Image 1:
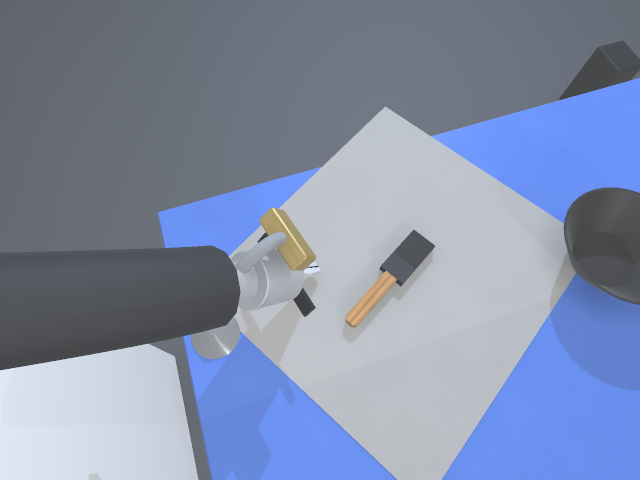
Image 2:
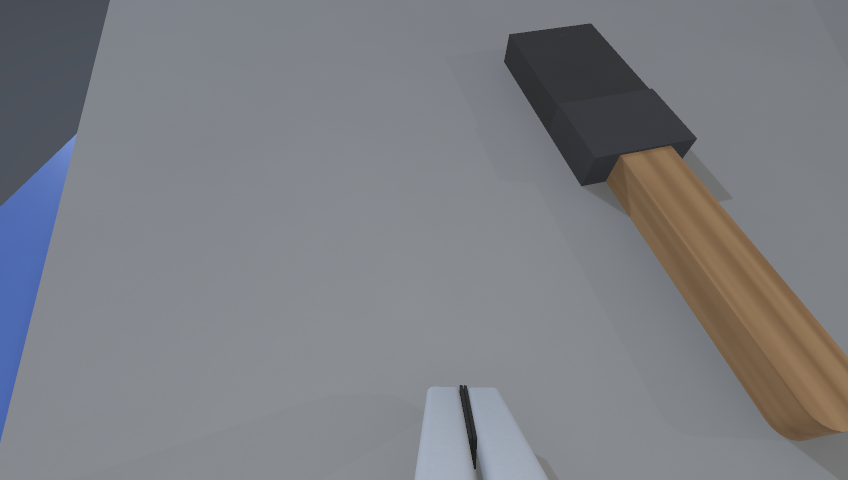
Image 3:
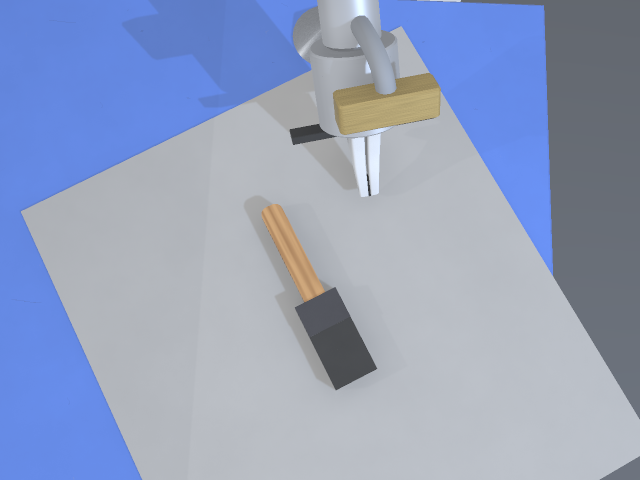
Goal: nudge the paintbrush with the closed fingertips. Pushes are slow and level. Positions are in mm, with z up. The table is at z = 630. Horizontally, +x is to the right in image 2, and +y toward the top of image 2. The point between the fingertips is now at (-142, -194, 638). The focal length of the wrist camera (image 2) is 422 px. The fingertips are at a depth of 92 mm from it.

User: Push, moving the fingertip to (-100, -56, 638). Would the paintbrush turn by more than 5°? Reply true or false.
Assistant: true
